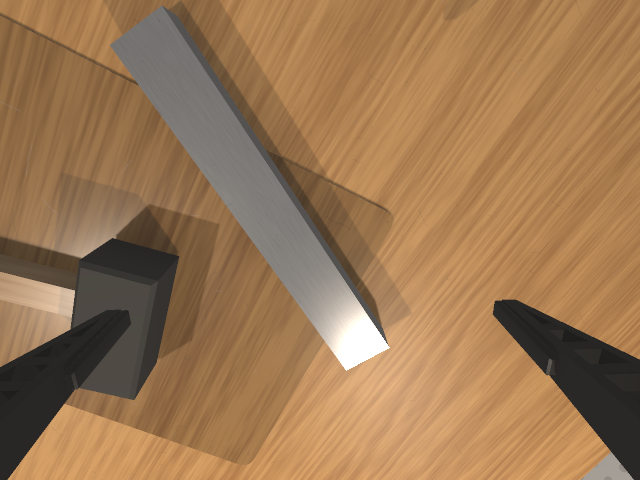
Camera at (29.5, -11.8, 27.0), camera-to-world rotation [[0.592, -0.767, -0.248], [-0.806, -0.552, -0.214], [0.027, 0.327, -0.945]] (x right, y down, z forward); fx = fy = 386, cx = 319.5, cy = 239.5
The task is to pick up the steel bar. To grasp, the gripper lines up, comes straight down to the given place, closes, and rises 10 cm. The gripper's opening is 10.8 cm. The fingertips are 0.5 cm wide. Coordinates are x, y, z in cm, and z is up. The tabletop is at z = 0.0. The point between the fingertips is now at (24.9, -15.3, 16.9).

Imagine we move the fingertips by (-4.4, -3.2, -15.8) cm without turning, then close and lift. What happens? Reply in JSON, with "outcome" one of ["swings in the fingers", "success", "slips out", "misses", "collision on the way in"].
{"outcome": "swings in the fingers"}
